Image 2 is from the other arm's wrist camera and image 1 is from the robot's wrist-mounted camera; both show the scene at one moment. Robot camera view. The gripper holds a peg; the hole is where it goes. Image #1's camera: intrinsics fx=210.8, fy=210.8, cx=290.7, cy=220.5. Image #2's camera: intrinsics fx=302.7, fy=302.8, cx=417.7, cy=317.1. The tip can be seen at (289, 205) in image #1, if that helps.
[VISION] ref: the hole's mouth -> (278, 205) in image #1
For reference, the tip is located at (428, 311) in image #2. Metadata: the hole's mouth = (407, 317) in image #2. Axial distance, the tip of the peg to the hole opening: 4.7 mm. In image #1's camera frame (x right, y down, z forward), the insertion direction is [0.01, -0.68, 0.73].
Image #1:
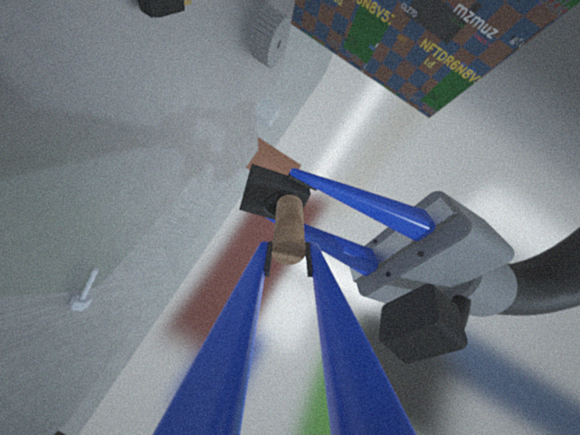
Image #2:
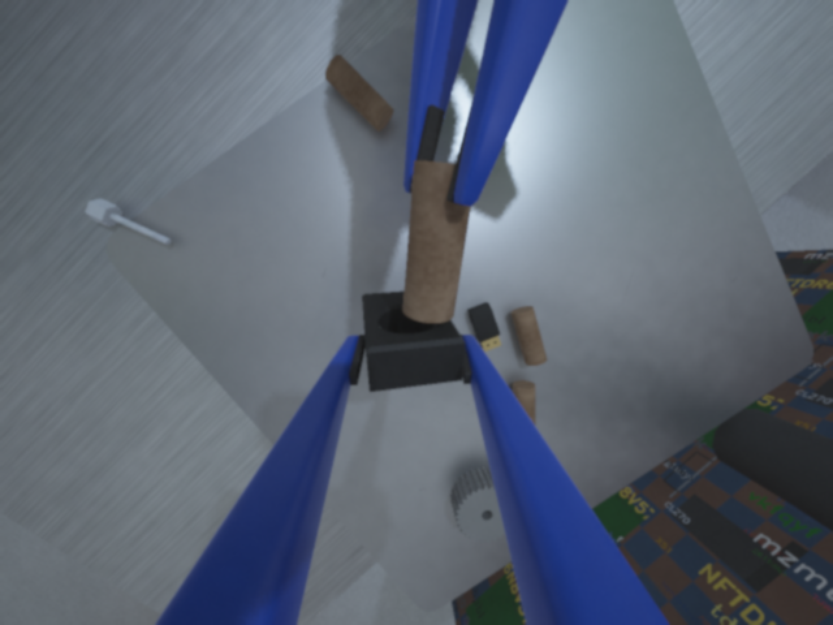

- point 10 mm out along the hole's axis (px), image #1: (277, 215)
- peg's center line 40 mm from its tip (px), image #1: (288, 249)
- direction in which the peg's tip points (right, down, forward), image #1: [0.00, -0.61, 0.80]
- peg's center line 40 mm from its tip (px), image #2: (444, 176)
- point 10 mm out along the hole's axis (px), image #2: (406, 290)
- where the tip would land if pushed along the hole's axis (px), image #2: (428, 324)
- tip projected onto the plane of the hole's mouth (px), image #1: (289, 201)

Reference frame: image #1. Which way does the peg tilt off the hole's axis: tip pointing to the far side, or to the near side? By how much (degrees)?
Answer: far side, 6°

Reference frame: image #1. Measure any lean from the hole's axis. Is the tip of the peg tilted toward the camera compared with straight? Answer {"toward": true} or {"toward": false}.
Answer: {"toward": false}

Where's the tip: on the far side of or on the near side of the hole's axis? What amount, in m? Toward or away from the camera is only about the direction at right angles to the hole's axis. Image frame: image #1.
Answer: near side, 0.0042 m

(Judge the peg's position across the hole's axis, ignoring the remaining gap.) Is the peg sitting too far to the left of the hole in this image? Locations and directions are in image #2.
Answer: No

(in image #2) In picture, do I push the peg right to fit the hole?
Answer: No
